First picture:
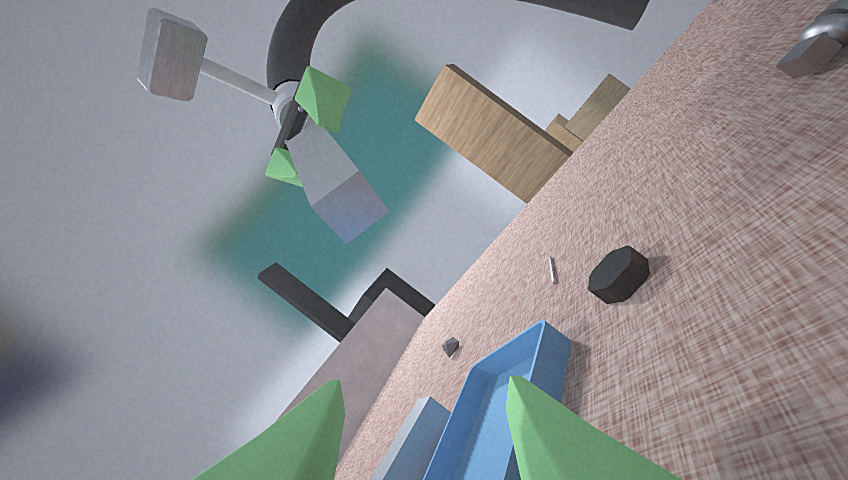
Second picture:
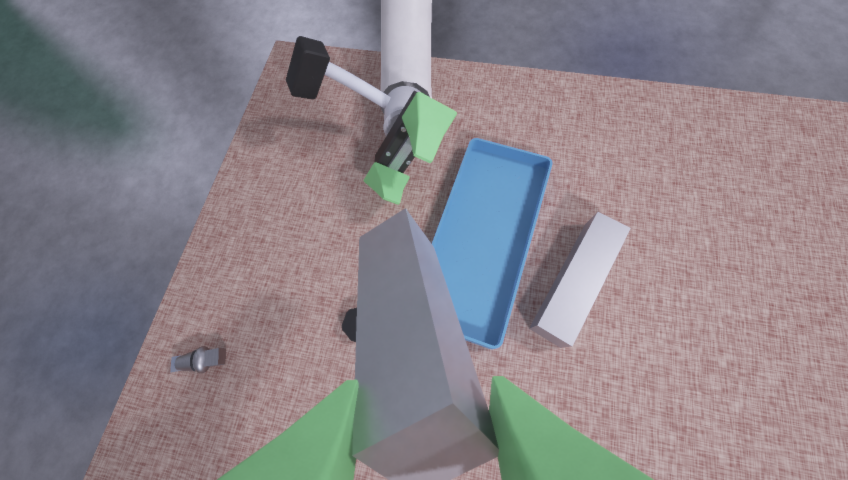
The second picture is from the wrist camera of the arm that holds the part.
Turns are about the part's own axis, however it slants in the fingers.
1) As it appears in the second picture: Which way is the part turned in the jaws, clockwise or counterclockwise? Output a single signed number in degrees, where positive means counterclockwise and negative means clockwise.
30.5
